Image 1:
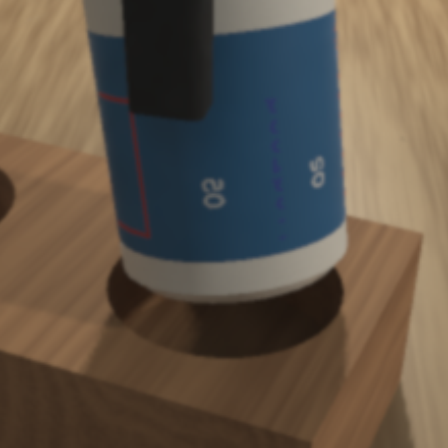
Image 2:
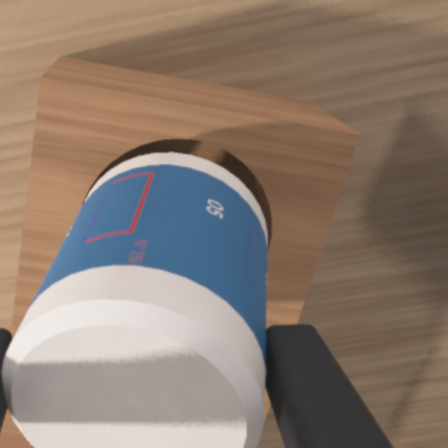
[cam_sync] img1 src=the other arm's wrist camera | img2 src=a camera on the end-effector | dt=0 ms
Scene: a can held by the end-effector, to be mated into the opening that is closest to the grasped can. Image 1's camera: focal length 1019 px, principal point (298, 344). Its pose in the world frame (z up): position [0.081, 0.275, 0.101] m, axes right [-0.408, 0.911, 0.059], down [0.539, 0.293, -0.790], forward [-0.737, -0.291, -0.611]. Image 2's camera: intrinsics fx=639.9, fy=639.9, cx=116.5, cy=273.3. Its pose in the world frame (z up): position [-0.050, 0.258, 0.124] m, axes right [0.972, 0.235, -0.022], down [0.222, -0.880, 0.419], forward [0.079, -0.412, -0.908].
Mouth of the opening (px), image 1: (226, 284)
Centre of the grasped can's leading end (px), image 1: (236, 263)
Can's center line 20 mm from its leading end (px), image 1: (223, 130)
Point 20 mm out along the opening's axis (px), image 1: (228, 165)
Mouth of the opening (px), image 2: (174, 234)
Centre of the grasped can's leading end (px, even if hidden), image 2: (172, 234)
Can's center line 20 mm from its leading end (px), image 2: (155, 301)
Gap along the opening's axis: 4 mm
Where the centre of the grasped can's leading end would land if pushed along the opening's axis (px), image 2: (171, 227)
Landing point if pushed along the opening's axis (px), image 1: (236, 283)
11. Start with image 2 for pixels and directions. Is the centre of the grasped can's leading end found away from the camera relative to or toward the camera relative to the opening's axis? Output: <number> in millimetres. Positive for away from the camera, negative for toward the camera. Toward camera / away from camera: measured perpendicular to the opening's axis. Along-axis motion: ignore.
-2
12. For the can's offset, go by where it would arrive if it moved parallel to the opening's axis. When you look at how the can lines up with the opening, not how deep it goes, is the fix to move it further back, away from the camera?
Yes
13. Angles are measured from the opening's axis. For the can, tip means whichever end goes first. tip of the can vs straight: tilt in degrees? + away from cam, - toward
-7°
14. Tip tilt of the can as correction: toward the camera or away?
As correction, the tip should be tilted 7° away from the camera.
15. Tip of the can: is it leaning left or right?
Right.
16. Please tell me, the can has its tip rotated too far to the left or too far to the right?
Too far to the right.
